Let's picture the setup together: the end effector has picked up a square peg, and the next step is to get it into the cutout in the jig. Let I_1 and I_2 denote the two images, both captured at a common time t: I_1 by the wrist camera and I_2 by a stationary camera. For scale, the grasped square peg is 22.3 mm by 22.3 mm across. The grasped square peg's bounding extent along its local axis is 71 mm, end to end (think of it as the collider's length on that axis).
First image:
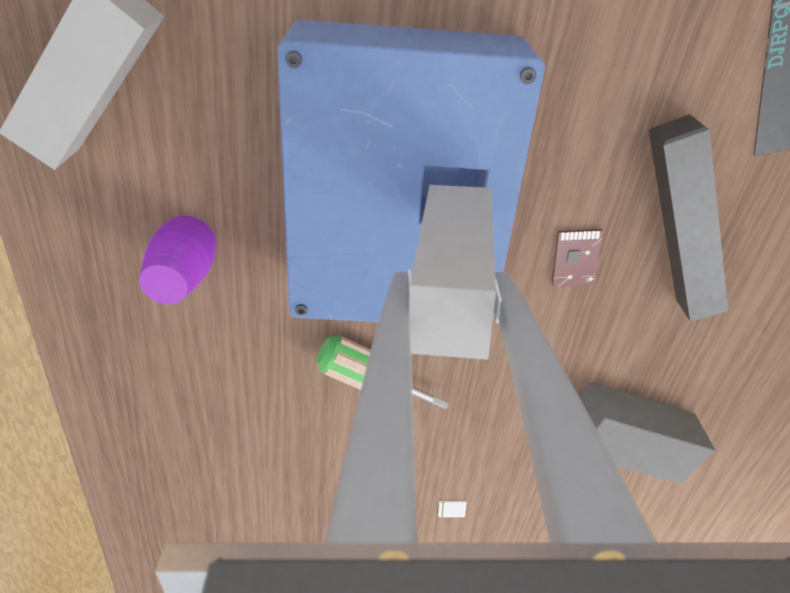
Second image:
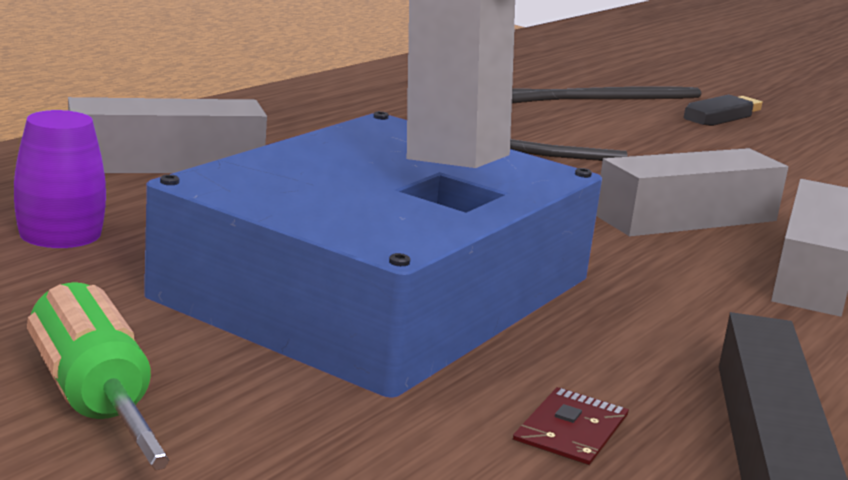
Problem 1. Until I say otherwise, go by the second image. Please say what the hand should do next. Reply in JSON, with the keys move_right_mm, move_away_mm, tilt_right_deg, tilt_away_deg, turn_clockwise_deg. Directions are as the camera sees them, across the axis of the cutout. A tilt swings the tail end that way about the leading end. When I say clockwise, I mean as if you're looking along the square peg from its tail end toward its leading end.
{"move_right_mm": -0.7, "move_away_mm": 2.0, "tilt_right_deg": 5, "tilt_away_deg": -6, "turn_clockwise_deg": 4}
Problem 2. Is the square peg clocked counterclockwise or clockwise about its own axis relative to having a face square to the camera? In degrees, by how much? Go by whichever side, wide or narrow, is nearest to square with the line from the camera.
clockwise, 27.3 degrees
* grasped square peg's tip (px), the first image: (458, 214)
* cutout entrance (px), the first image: (452, 197)
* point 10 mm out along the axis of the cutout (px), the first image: (454, 209)
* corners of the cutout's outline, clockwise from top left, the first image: (424, 166), (487, 170), (478, 226), (418, 223)
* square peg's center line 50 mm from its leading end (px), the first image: (453, 283)
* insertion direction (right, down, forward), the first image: [0.00, -0.58, 0.82]
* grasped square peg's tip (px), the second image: (458, 156)
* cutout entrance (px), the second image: (452, 191)
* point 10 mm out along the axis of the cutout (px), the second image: (455, 159)
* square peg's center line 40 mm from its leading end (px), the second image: (462, 18)
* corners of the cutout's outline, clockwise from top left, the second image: (396, 190), (440, 173), (506, 193), (465, 211)
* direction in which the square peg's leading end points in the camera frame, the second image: [-0.02, 0.96, 0.26]
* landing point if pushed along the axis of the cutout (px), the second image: (454, 194)
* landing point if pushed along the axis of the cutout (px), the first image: (456, 201)
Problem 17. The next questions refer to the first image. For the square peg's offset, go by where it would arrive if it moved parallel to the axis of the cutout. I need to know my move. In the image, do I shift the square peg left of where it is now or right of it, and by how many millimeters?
Left of it, 1.2 mm
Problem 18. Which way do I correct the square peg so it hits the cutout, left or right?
left
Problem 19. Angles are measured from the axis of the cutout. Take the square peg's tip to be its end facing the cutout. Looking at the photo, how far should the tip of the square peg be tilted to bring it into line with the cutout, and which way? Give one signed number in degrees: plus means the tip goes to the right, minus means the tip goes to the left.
-6.2°
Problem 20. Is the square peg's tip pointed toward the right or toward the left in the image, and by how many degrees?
Toward the right, 6.2°
